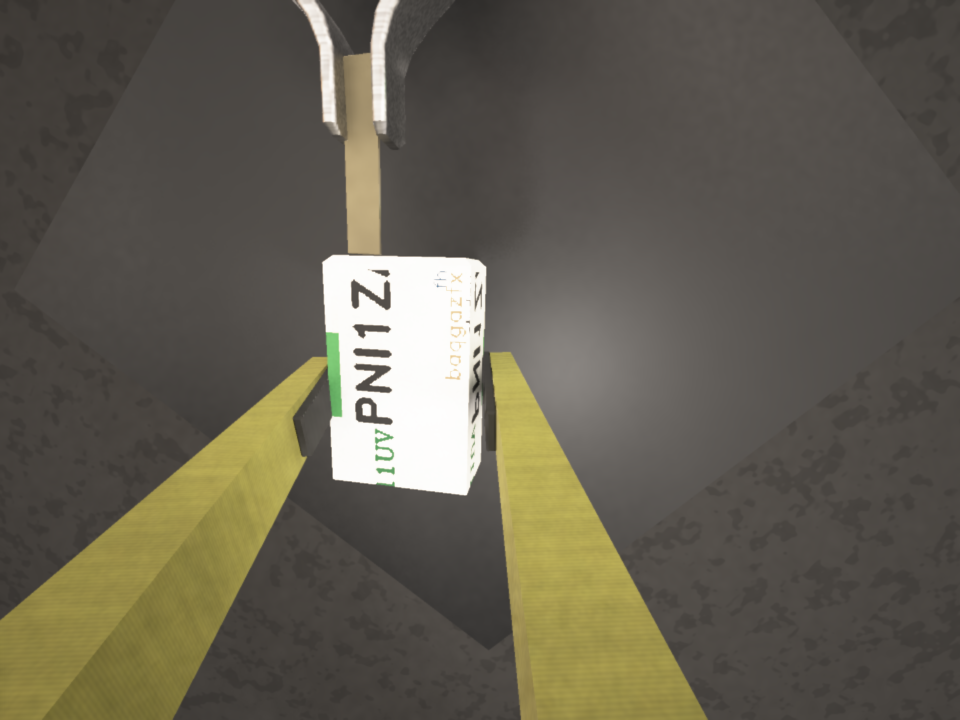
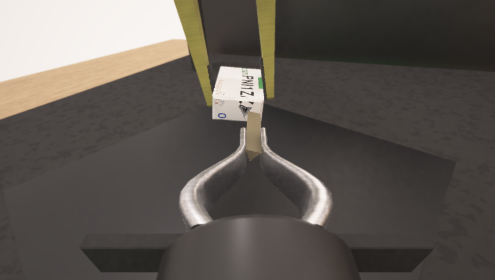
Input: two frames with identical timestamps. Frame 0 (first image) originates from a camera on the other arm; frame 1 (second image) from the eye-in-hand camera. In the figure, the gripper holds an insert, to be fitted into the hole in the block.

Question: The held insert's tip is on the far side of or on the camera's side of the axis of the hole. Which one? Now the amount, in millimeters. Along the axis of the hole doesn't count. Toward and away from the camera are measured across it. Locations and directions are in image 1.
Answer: Far side, 5.3 mm

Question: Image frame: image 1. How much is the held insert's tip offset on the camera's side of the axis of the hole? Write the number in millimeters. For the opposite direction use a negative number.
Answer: -5.3

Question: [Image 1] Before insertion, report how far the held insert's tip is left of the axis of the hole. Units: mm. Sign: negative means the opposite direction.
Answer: 4.5

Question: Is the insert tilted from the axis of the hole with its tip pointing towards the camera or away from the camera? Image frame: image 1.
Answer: Away

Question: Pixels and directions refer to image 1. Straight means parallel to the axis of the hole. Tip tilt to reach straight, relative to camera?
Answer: 2° toward the camera.

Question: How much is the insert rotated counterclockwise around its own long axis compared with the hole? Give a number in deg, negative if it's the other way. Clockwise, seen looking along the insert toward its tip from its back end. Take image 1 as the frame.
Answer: -9
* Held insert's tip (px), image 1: (369, 254)
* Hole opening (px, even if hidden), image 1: (387, 257)
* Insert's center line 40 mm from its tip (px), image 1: (366, 86)
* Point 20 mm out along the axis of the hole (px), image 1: (386, 174)
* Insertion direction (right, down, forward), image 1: [-0.03, 0.98, 0.20]
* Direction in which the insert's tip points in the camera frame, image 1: [-0.04, 0.97, 0.24]
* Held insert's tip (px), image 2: (253, 115)
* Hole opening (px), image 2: (245, 110)
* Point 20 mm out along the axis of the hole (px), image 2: (244, 126)
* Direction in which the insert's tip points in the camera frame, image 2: [0.03, -0.58, 0.81]
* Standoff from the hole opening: 0.8 mm
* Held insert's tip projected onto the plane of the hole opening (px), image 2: (253, 115)
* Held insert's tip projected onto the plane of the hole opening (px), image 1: (369, 257)

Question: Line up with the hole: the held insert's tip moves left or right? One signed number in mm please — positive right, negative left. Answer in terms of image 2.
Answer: -6.1
